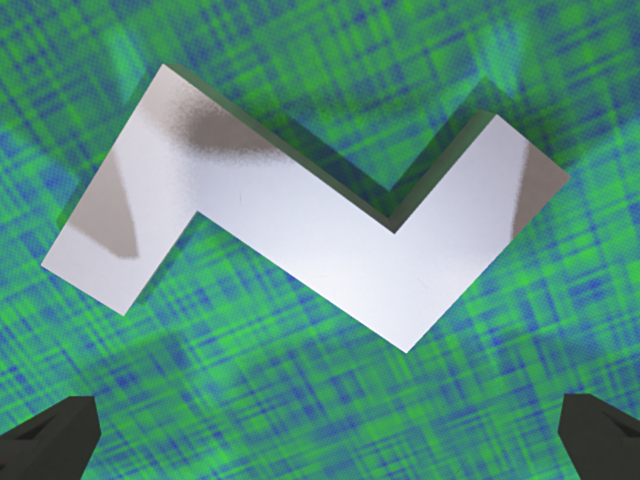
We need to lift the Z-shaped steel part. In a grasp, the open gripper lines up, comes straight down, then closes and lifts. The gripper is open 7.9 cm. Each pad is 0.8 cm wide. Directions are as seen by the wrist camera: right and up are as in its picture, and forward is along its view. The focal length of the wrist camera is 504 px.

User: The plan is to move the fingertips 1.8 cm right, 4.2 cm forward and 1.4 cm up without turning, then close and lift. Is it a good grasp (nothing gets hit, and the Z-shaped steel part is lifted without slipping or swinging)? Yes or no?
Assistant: No

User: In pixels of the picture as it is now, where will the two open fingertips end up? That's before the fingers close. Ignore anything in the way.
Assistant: (240, 302) and (553, 299)

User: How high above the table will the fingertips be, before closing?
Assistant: 0.4 cm
